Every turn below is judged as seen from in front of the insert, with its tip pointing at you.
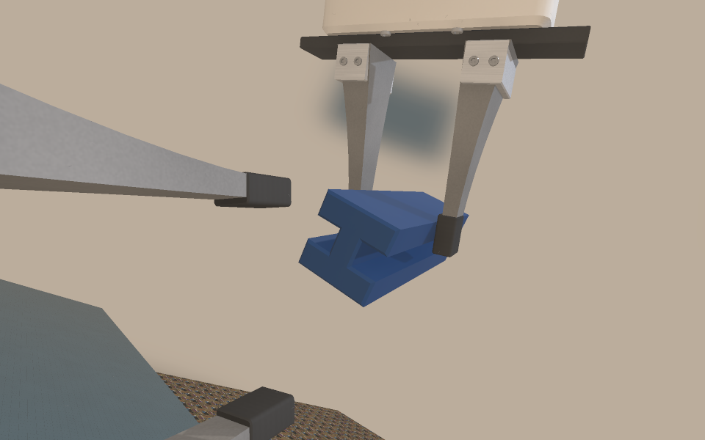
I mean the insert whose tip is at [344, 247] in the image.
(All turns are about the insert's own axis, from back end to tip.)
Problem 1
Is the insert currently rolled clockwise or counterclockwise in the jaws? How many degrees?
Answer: Clockwise, 17.1°
